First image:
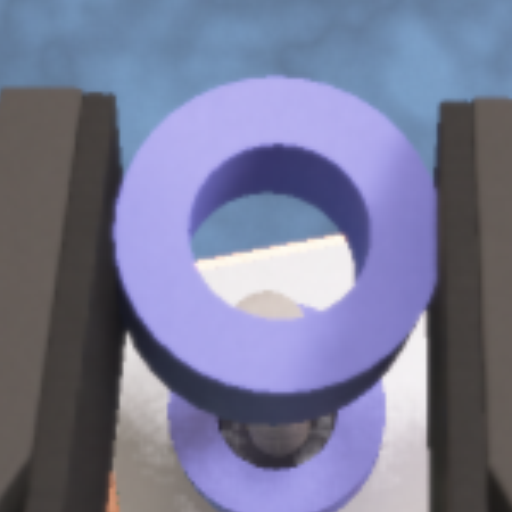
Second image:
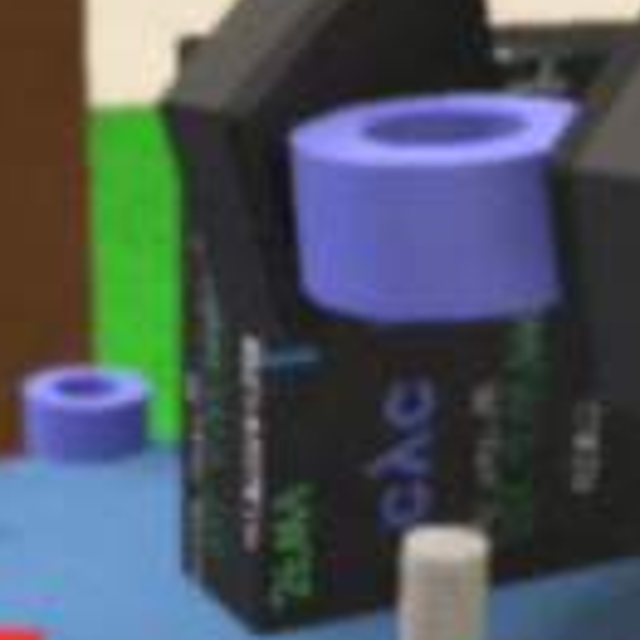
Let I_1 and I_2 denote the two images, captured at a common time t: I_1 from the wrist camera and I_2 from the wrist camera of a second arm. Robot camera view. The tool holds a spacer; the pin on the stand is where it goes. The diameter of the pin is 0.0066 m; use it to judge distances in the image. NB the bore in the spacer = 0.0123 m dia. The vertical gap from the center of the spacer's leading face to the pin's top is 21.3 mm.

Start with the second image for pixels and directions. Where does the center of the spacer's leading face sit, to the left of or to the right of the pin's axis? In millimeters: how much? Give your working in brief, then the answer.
Leading end at (453, 276), pin at (446, 542)
Gap along the axis ≈ 21.3 mm
Pushed straight on, it lands at (438, 540)
Its miss has a component of 8.1 px to the left
Scale that way ≈ 12.7 px/mm
Offset = 8.1 / 12.7 = 0.6 mm
Answer: Left, 0.6 mm
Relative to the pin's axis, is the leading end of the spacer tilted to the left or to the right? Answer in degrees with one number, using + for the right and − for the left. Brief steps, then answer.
Leading end at (453, 276)
10 mm back along its center line: (445, 140)
If it were straight, that would be at (461, 139)
The difference has a component of 15.1 px to the left
At about 13.95 px/mm, that's 15.1 / 13.95 = 1.1 mm
Its tail end leans asin(1.1 / 10) = 6° that way, so its leading end points to the right
Answer: 6
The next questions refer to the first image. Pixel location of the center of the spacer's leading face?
(269, 274)
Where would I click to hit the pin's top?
(266, 330)
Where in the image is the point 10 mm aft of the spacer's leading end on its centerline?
(279, 234)
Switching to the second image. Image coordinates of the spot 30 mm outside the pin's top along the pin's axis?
(468, 159)
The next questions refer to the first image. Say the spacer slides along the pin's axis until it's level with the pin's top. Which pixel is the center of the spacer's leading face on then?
(275, 330)
